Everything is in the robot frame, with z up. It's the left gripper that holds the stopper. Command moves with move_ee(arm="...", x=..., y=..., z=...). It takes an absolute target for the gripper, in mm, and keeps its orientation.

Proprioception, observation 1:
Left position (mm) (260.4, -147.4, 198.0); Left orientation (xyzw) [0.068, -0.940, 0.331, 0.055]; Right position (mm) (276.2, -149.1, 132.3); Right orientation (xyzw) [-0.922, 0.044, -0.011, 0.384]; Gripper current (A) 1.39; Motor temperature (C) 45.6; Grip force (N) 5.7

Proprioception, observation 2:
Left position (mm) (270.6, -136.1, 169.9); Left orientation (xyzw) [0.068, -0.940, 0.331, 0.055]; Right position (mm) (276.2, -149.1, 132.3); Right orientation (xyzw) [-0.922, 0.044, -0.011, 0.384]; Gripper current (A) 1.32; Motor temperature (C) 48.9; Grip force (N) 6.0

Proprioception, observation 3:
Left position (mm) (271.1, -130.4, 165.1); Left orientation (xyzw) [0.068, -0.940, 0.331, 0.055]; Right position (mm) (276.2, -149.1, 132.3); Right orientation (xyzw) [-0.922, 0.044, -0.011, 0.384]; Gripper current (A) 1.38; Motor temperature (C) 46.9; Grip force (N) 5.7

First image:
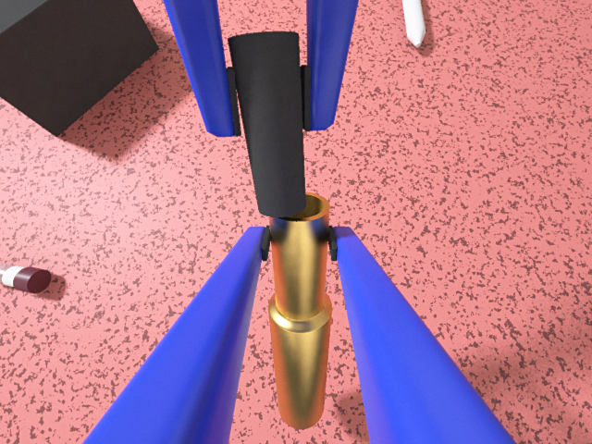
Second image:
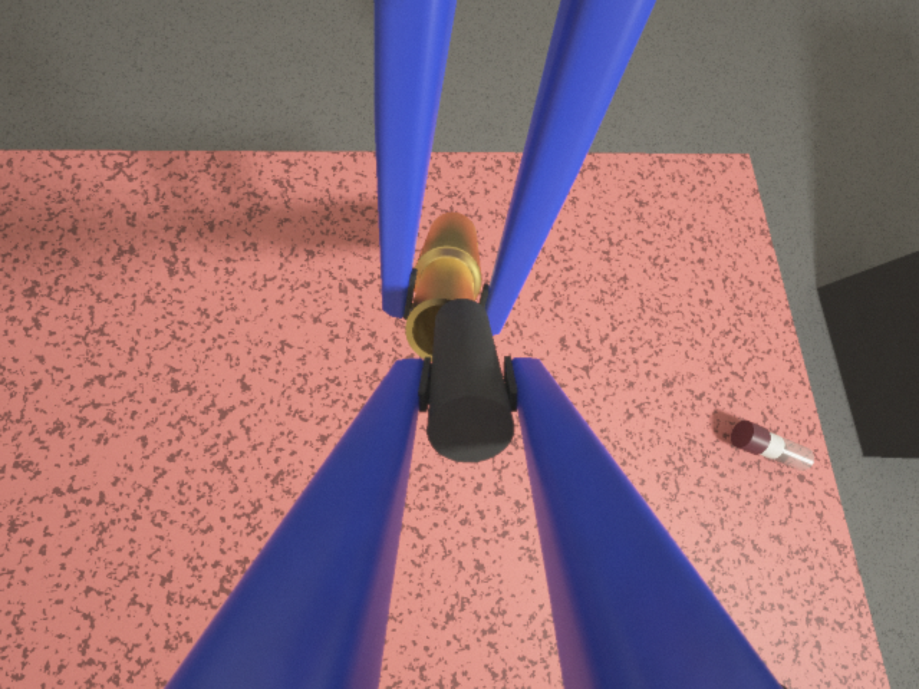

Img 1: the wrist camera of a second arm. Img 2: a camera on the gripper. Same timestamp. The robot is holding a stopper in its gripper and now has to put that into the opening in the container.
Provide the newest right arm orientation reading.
[-0.922, 0.044, -0.011, 0.384]

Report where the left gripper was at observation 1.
(260.4, -147.4, 198.0)
